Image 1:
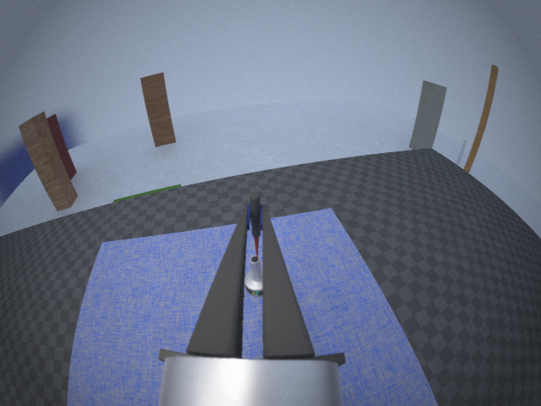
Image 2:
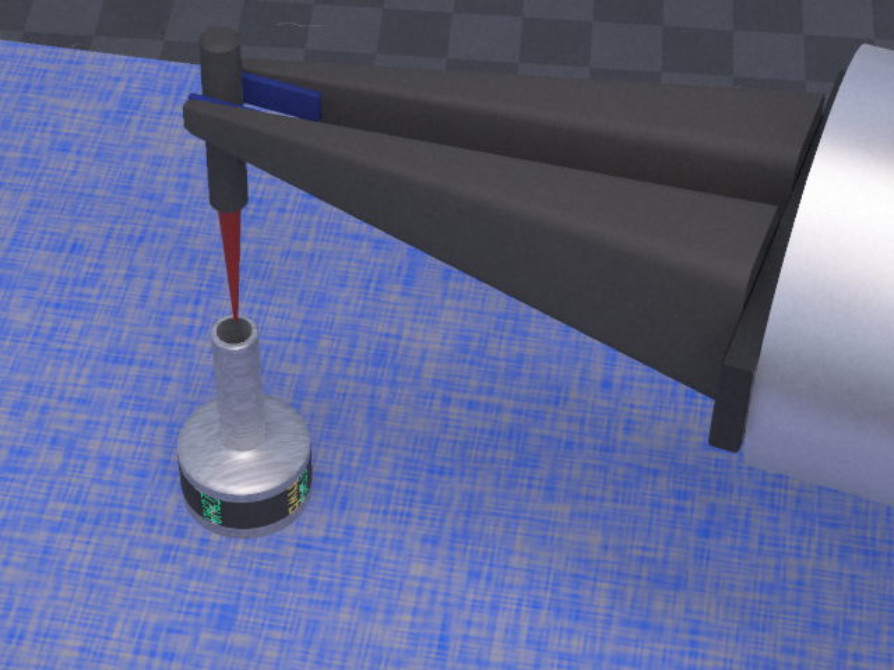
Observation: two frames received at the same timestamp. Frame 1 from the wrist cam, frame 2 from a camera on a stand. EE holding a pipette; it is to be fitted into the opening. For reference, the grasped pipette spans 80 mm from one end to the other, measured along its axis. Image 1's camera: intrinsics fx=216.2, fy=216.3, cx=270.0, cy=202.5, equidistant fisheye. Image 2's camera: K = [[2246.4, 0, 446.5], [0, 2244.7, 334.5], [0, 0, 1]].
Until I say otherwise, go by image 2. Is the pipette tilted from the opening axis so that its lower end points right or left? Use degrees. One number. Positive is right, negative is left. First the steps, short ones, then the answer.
Lower end at [235, 318]
50 mm back along its center line: [225, 150]
If it were straight, that would be at [222, 156]
The difference has a component of 3.8 px right
At about 4.81 px/mm, that's 3.8 / 4.81 = 0.8 mm
Its top leans asin(0.8 / 50) = 1° that way, so its lower end points left
Final answer: -1
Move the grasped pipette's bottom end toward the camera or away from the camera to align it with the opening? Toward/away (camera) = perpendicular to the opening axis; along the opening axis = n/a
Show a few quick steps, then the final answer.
Image 2: lower end at [235, 318], opening at [234, 330]
Image 1: lower end at [257, 258], opening at [254, 259]
Let g be the gap along the axis, d the offset away from image 2's camera, and s the offset to the right in image 2
s ≈ 0.6 mm
In image 2 it looks 2.6 mm out along the axis: 0.68 g + 0.74 d = 2.6
In image 1 it looks 2.6 mm across the axis (right is positive): 0.93 d + 0.36 s = 2.6
Solving: g = 1.0 mm, d = 2.6 mm
Final answer: toward
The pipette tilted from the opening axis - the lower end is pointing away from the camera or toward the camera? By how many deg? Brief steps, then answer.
If it were straight, the pipette would be seen about 43° from end-on
It's seen about 45° from end-on
Its top leans 45 - 43 = 2° away from the camera, so its lower end points toward the camera
Final answer: toward, 2°
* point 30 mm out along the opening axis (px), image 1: [252, 240]
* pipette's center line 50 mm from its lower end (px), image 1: [255, 223]
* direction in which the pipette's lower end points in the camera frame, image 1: [-0.02, 0.79, 0.62]
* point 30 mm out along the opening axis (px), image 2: [226, 236]
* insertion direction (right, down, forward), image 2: [-0.01, 0.67, 0.74]
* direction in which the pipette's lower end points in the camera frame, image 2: [-0.03, 0.70, 0.71]
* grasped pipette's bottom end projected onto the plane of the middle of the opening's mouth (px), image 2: [236, 322]
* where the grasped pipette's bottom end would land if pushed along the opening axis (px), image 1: [257, 258]
